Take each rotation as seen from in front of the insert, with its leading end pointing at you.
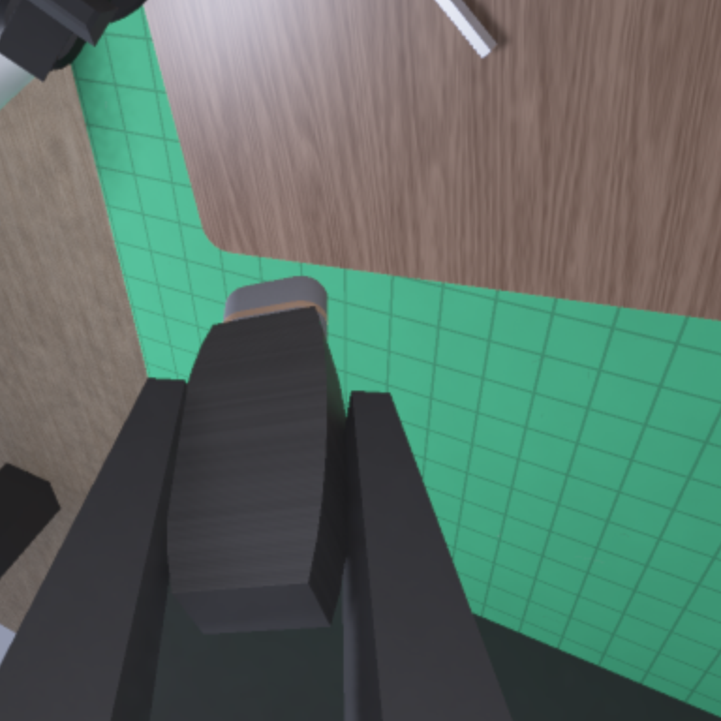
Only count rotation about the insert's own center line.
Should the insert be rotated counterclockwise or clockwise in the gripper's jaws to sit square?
counterclockwise
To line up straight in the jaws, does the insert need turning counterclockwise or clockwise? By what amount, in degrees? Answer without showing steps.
counterclockwise, 19°
